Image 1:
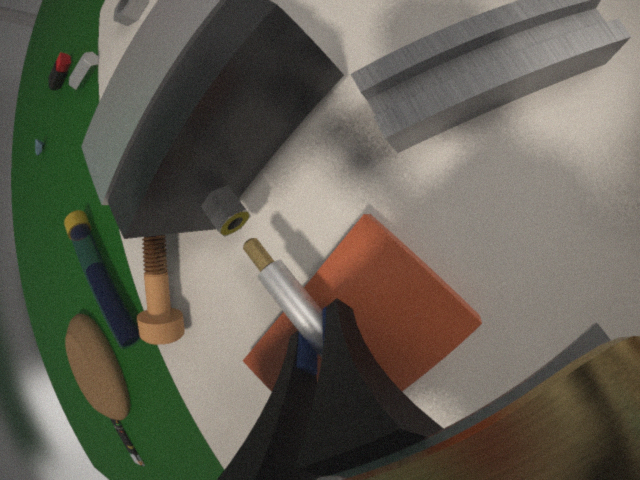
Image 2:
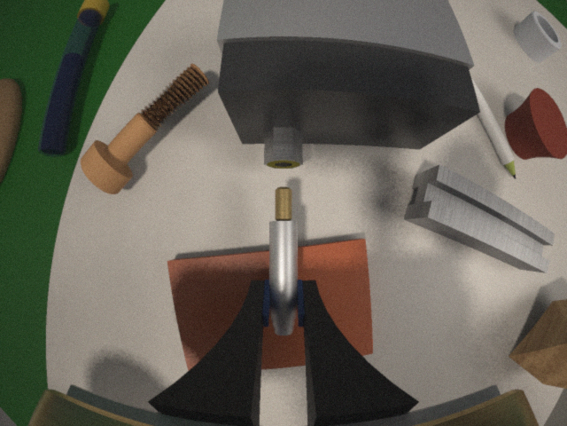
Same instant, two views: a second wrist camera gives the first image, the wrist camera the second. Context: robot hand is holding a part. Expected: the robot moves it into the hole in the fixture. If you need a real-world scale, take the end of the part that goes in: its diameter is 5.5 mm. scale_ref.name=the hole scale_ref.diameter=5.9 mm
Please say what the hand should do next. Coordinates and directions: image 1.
It's lined up and straight, so guide it straight in.
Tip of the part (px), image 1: x=248, y=241
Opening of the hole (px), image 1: x=235, y=223
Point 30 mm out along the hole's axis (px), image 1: x=292, y=298
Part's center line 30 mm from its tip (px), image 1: x=309, y=319
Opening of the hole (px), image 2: x=283, y=164
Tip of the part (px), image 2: x=283, y=187
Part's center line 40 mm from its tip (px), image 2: x=283, y=309
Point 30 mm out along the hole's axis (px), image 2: x=283, y=256
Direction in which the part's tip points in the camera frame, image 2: [0.00, -1.00, 0.07]
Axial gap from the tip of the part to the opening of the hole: 7.8 mm
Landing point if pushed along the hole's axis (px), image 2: x=283, y=164
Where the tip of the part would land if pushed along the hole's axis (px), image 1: x=235, y=223
